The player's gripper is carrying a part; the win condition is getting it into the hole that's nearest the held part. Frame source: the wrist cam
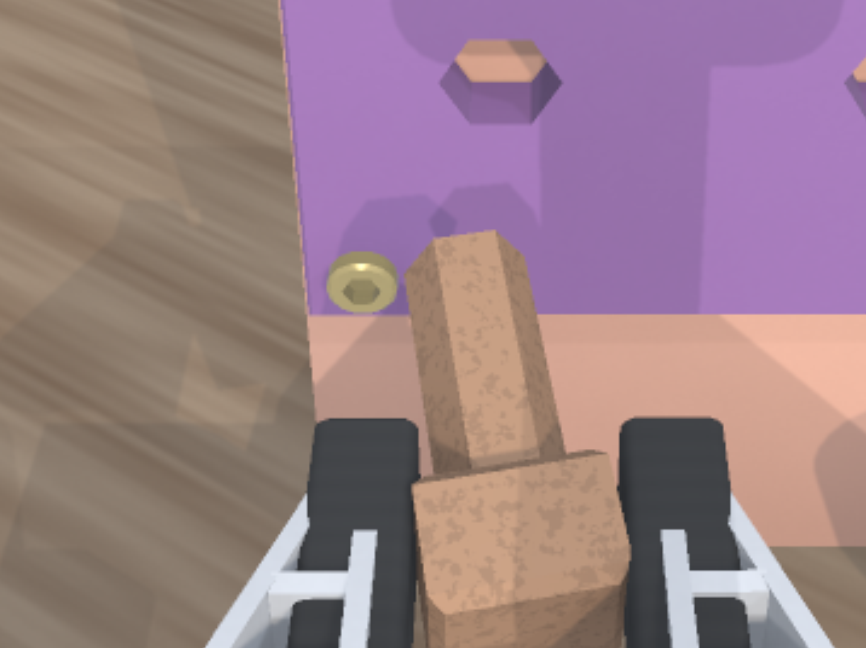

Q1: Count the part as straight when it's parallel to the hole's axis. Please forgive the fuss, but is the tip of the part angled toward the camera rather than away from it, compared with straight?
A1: Yes
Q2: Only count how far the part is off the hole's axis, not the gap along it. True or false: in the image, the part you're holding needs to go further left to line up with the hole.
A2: False
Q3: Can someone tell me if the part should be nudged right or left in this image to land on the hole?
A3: It should be nudged right.
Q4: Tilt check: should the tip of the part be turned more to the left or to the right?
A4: right
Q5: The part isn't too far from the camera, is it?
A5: Yes, it is.
